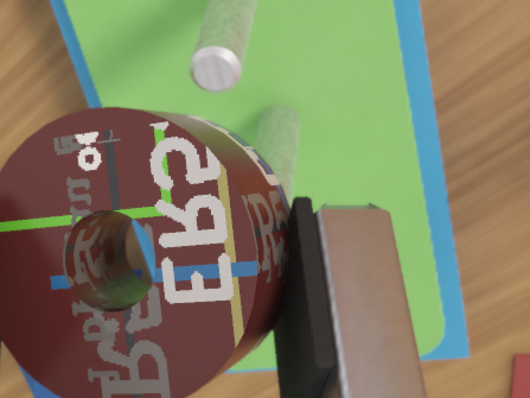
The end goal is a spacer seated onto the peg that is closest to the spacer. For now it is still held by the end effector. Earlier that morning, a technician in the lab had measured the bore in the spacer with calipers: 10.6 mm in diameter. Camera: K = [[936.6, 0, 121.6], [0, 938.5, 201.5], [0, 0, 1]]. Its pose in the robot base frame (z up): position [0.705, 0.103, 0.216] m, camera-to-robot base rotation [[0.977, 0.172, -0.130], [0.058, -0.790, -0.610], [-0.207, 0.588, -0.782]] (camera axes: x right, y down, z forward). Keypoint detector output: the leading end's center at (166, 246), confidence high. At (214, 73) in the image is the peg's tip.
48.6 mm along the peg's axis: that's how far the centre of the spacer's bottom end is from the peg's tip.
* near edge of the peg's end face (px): (218, 55)
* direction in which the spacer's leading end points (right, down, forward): [0.41, -0.05, 0.91]
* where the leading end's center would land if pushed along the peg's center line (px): (218, 55)
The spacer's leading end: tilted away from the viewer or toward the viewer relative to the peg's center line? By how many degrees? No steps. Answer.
away, 29 deg
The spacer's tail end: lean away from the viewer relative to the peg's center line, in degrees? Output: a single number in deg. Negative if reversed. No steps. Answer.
-29
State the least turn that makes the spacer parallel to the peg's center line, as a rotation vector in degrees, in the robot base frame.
[30, 17, 0]
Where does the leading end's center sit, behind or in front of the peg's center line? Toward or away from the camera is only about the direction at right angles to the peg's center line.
in front
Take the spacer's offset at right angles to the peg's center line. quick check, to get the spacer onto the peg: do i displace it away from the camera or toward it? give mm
away from the camera, 3.2 mm
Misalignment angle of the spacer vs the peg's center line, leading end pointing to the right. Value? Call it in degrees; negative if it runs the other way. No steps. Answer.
19
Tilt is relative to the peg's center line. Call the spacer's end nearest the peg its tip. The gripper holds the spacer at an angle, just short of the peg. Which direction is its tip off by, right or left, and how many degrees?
Right, 19 degrees
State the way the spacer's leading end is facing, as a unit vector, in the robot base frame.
[0.27, -0.49, -0.83]
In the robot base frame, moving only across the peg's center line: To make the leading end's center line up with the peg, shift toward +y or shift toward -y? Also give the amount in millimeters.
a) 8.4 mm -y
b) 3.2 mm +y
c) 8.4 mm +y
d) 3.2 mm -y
d
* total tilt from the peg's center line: 34 deg
